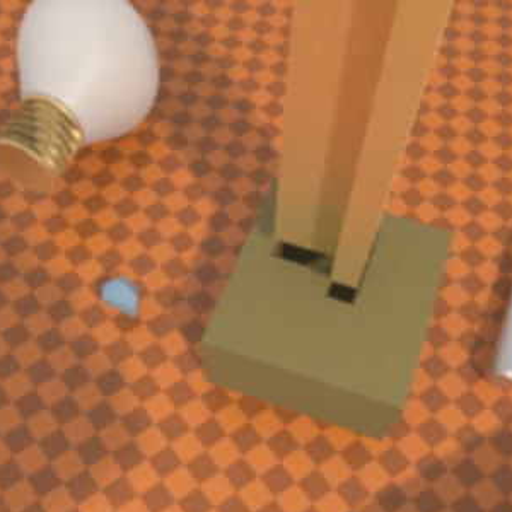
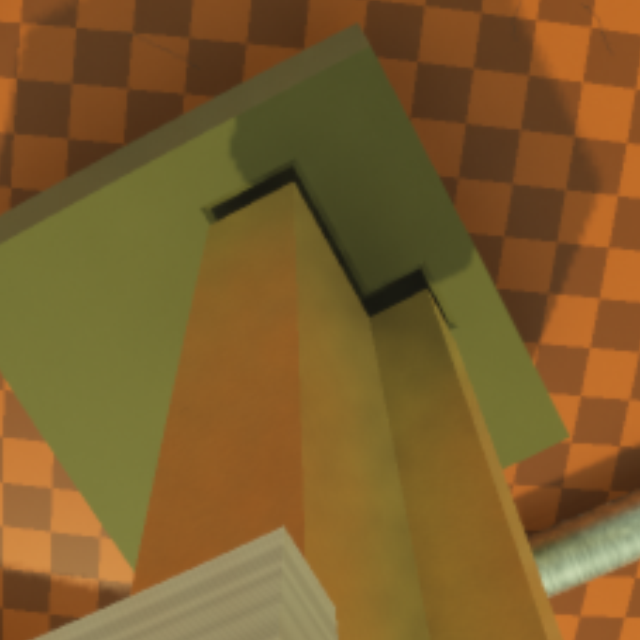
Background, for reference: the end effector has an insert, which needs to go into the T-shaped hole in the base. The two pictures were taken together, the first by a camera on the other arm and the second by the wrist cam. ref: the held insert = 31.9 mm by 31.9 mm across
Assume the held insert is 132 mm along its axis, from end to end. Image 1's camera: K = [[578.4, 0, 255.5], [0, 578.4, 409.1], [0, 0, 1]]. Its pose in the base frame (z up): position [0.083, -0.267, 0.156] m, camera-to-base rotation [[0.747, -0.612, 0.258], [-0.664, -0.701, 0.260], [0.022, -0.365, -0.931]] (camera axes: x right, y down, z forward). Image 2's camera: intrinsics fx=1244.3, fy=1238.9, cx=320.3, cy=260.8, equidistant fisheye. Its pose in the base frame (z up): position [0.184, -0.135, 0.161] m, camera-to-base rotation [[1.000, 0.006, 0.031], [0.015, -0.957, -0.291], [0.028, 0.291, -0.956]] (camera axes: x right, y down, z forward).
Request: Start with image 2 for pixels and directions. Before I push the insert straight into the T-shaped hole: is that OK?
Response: Yes. It's lined up and straight, so push it straight in.
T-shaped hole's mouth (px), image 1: [321, 251]
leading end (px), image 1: [324, 238]
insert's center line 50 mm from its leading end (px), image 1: [349, 115]
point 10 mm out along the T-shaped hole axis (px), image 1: [325, 233]
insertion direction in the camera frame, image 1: [-0.02, 0.37, 0.93]
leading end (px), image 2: [305, 297]
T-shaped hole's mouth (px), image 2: [303, 282]
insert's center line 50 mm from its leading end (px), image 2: [313, 449]
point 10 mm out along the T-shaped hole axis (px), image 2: [304, 304]
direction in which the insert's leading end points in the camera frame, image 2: [-0.03, -0.29, 0.96]
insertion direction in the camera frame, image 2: [-0.03, -0.29, 0.96]
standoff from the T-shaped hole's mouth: 7.0 mm
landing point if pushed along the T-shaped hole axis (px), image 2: [304, 282]
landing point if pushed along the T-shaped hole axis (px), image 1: [321, 251]
